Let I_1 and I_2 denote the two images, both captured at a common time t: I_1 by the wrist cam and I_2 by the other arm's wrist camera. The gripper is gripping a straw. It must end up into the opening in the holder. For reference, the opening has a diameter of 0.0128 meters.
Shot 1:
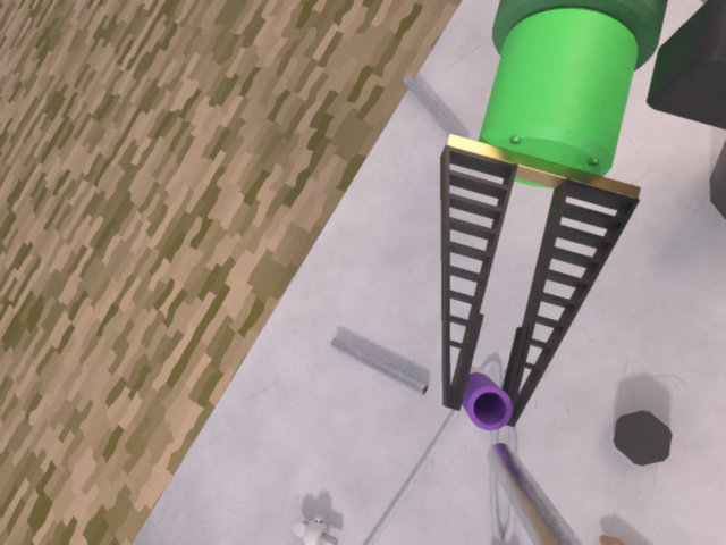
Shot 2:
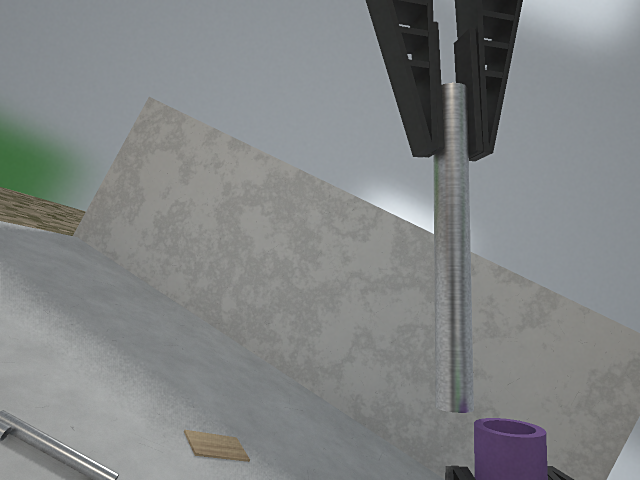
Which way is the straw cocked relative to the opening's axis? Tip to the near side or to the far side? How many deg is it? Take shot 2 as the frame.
0°

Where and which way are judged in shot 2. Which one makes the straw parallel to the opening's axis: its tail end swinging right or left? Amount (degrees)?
0°

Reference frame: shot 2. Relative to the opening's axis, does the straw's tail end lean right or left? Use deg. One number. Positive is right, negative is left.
0

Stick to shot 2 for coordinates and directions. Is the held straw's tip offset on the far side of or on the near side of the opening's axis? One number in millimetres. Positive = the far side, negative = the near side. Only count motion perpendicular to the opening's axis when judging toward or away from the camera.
13

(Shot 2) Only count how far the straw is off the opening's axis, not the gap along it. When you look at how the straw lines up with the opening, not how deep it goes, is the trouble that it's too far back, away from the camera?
Yes

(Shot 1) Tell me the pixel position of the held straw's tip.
(500, 457)

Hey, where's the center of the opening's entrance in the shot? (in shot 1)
(489, 408)

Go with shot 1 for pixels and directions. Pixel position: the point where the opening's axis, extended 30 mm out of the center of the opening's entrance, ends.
(507, 430)

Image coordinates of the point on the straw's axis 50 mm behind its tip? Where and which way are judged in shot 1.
(539, 517)

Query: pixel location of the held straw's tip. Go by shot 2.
(454, 408)

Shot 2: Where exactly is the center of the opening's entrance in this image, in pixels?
(509, 427)

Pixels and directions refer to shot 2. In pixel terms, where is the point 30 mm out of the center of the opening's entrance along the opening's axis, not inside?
(506, 310)

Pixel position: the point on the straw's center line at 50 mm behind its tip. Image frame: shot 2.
(452, 241)

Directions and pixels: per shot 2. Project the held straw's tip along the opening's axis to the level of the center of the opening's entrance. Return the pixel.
(454, 409)

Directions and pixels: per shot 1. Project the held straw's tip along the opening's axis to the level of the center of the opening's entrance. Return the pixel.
(500, 456)

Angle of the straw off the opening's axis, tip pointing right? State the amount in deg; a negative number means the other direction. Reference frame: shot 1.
0
